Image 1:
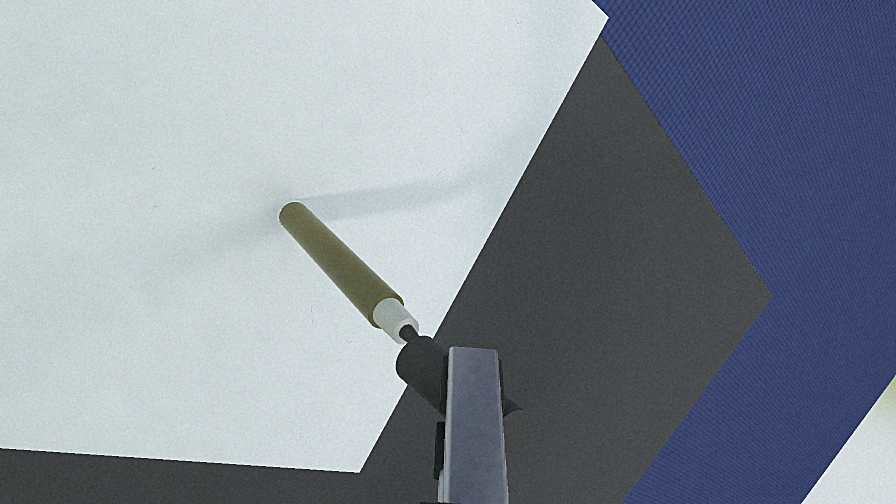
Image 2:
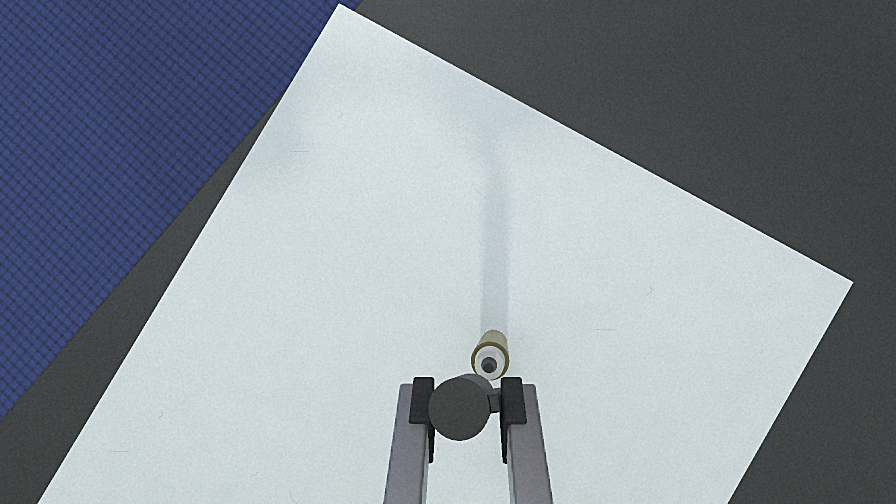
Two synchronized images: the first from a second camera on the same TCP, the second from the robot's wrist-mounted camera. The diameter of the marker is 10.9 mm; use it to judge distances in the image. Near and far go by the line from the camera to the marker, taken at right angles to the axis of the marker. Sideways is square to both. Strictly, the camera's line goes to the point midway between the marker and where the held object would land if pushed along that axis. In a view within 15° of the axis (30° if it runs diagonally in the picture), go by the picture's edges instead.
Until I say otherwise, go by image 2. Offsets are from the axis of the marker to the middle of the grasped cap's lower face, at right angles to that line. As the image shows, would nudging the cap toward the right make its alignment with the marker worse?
No
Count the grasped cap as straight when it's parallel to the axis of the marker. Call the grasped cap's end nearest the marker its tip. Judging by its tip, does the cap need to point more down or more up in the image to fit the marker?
up
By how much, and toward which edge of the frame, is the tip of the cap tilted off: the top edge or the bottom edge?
5° toward the bottom edge
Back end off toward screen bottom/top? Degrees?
Toward screen top, 5°
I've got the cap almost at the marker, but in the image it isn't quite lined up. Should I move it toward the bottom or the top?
top
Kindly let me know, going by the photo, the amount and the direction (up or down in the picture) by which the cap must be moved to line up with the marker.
Up, 7.8 mm
